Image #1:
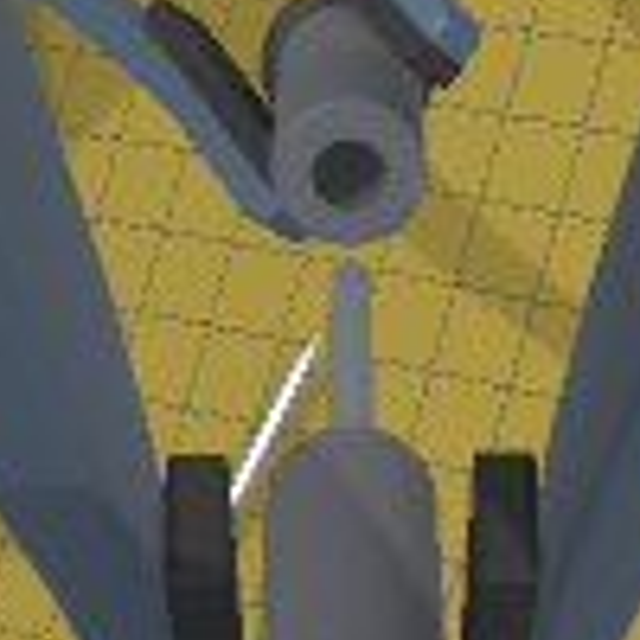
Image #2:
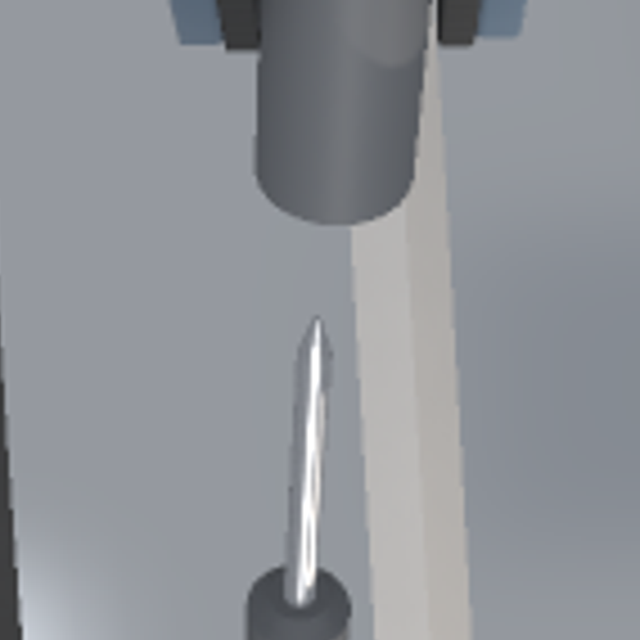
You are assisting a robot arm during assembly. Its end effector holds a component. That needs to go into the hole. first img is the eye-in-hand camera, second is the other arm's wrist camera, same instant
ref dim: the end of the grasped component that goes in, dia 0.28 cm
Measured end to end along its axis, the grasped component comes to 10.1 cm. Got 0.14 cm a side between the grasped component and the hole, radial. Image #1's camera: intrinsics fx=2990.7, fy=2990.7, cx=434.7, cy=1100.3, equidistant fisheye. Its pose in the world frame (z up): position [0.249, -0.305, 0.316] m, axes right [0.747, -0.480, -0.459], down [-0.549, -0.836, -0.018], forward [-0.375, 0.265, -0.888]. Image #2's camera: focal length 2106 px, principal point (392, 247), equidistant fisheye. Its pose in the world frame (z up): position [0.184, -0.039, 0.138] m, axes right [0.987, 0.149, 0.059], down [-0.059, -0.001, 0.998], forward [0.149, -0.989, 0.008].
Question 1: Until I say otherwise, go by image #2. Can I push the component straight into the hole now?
Yes. It's lined up and straight, so guide it straight in.
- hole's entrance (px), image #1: (349, 174)
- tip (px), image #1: (349, 258)
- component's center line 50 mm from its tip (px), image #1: (351, 581)
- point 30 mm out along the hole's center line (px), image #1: (349, 321)
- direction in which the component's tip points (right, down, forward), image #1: [-0.03, -0.59, 0.81]
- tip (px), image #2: (317, 317)
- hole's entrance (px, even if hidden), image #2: (334, 173)
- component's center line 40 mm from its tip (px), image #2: (298, 606)
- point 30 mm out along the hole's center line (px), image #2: (317, 435)
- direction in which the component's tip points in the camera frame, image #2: [0.07, -0.69, -0.72]
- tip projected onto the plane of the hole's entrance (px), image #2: (326, 168)
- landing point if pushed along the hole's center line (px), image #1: (349, 184)

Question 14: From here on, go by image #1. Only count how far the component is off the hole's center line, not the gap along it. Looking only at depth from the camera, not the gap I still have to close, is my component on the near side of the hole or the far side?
It's on the far side.
